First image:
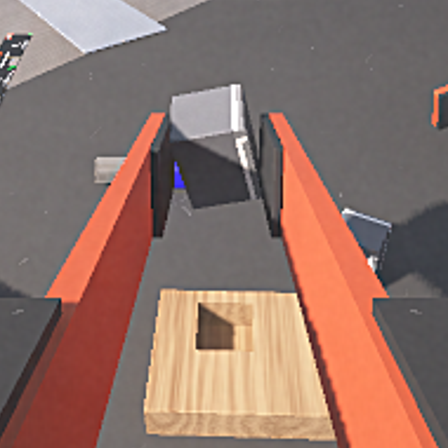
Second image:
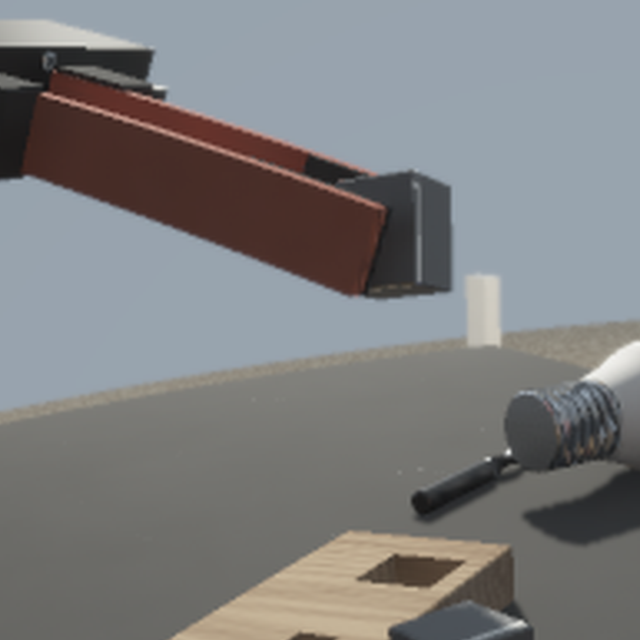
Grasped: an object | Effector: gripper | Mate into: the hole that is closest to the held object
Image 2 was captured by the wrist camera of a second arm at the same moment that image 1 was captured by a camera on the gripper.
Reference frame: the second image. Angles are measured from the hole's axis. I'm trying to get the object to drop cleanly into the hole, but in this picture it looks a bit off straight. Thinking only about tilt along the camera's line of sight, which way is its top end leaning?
Away from the camera
